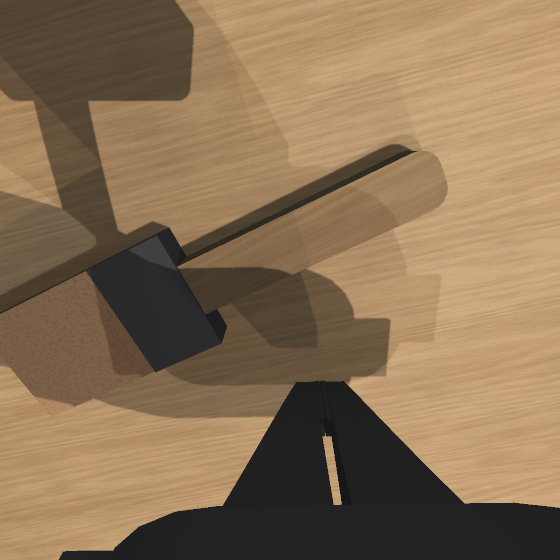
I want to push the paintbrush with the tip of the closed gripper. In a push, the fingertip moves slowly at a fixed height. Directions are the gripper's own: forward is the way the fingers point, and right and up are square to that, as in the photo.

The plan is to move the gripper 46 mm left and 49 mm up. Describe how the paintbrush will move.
It slides, and turns counterclockwise by about 15° (seen from above).

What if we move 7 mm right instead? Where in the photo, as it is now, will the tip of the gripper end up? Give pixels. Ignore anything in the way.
(340, 388)
